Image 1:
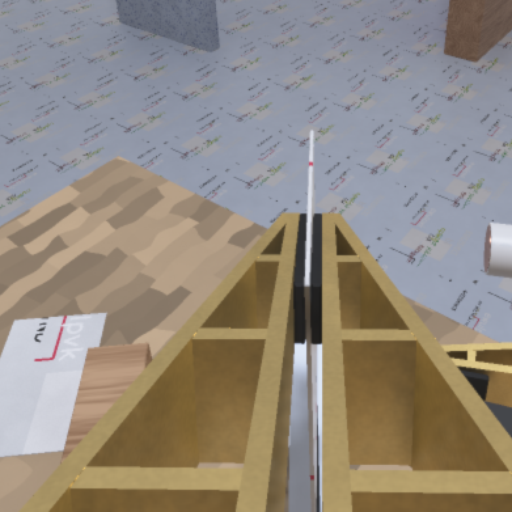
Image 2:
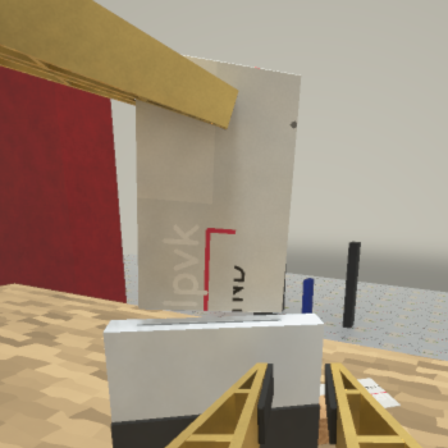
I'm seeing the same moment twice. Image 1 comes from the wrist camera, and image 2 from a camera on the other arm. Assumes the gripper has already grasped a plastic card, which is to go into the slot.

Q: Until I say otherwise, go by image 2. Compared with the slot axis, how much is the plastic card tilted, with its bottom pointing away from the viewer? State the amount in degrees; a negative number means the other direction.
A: 0
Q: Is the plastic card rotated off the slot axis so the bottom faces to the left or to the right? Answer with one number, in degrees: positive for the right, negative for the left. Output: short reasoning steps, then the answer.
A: Bottom at [213, 310]
50 mm back along its center line: [217, 175]
If it were straight, that would be at [210, 175]
The difference has a component of 7.1 px to the right
At about 2.89 px/mm, that's 7.1 / 2.89 = 2.5 mm
Its tail end leans asin(2.5 / 50) = 3° that way, so its bottom points to the left
=> -3
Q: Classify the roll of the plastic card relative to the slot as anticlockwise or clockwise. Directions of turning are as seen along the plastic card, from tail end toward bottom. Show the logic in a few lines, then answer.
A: Across its bottom, its midline runs from [142, 309] to [278, 312]
Matched to the slot, that would run from [142, 309] to [277, 312]
So it's rolled about 2° clockwise
=> clockwise
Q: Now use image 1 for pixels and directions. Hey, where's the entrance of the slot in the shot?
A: [315, 460]
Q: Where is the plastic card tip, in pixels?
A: [315, 449]
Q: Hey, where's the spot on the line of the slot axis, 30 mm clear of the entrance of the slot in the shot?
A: [314, 393]
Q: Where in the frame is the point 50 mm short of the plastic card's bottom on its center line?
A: [312, 318]
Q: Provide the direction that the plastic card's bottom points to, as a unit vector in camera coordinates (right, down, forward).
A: [0.02, 0.87, 0.49]
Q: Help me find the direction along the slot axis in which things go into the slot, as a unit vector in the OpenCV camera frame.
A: [0.01, 0.85, 0.53]
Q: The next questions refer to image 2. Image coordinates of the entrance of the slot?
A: [212, 322]
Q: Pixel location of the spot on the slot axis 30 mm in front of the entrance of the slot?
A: [210, 245]
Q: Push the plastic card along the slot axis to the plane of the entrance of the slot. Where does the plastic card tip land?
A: [213, 322]
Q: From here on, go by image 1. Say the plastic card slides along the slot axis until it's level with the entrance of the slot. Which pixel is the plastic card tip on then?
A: [315, 458]
